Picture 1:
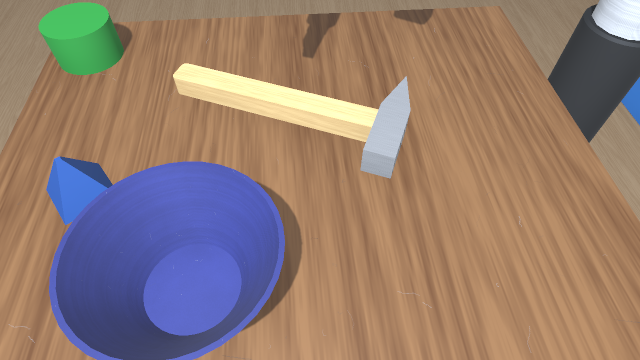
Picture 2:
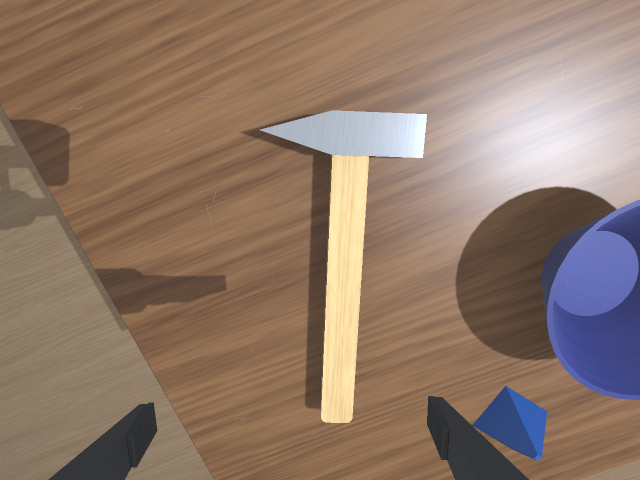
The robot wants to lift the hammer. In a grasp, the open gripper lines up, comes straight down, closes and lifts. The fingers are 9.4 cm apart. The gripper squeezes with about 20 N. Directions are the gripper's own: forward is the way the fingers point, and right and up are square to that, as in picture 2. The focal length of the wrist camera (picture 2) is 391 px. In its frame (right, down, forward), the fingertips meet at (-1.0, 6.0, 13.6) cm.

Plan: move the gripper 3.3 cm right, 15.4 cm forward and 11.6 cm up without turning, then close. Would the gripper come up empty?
Yes.

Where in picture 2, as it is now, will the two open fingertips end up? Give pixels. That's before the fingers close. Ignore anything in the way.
(278, 109) and (419, 106)

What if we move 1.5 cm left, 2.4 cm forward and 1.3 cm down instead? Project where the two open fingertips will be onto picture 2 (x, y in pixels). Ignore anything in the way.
(147, 406) and (374, 401)
